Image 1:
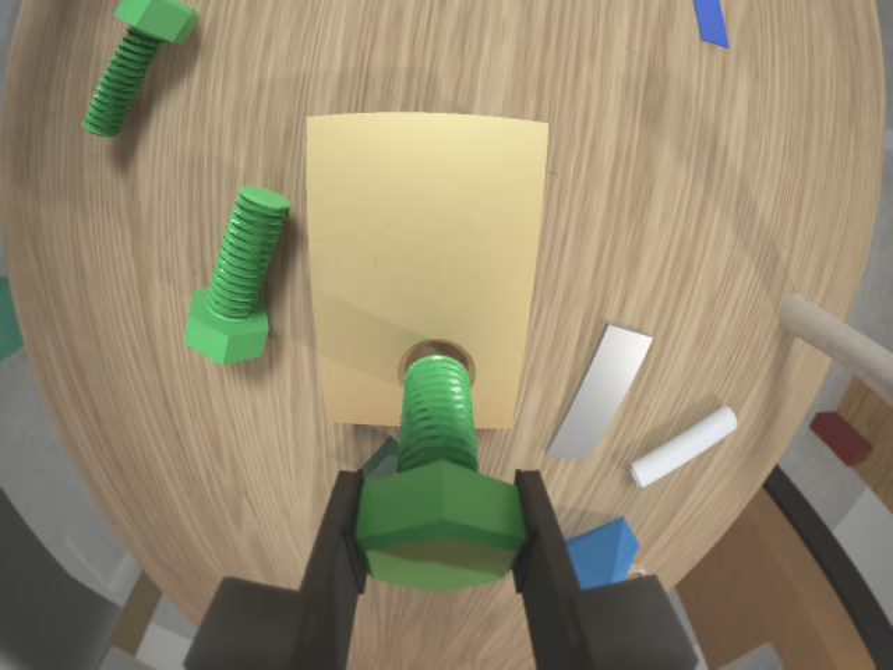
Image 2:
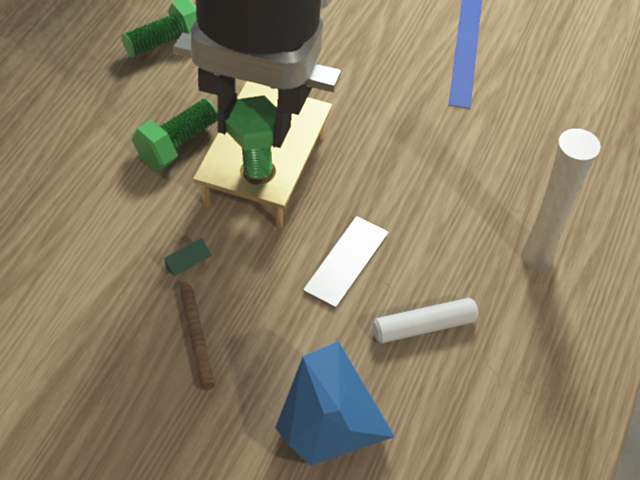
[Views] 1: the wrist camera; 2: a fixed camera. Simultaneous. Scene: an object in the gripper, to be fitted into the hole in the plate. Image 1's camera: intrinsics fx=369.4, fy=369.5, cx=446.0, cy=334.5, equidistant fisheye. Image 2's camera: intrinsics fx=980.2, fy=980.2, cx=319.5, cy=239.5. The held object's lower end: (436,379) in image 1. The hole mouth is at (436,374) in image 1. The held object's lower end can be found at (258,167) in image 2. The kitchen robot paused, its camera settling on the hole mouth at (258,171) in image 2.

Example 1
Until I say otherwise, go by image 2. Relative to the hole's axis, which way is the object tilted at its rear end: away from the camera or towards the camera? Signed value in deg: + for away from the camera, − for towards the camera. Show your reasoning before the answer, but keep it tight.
If it were straight, the object would be seen about 40° from end-on
It's seen about 33° from end-on
Its rear end leans 40 - 33 = 7° towards the camera, so its tip points away from the camera
Answer: -7

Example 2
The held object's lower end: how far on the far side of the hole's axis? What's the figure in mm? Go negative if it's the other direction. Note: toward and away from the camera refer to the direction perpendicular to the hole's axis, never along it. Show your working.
Image 2: tip at (258,167), hole at (258,171)
Image 1: tip at (436,379), hole at (436,374)
Let g be the gap along the axis, d the offset away from image 2's camera, and s the offset to the right in image 2
s ≈ 0.1 mm
In image 2 it looks 2.3 mm out along the axis: 0.65 g + 0.76 d = 2.3
In image 1 it looks 1.6 mm out along the axis: 0.51 g - 0.81 d - 0.3 s = 1.6
Solving: g = 3.4 mm, d = 0.1 mm
Answer: 0.1

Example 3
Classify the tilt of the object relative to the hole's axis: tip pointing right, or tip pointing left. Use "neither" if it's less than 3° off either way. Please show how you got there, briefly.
Tip at (258,167)
50 mm back along its center line: (254,124)
If it were straight, that would be at (257,116)
The difference has a component of 2.6 px left
At about 1.59 px/mm, that's 2.6 / 1.59 = 1.6 mm
Its rear end leans asin(1.6 / 50) = 2° that way, so its tip points right
Answer: neither

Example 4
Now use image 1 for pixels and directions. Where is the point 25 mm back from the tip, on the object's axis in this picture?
(437,441)

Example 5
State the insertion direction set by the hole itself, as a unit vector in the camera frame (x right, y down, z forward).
[-0.02, -0.42, 0.91]

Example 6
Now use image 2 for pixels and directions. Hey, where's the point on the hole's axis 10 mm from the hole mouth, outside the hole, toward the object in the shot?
(257,161)

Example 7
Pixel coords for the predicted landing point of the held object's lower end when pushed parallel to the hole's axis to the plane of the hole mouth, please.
(258,170)

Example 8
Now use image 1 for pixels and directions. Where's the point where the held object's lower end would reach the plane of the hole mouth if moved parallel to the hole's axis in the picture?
(436,374)

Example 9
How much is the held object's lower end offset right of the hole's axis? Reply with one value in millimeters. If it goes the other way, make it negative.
0.0
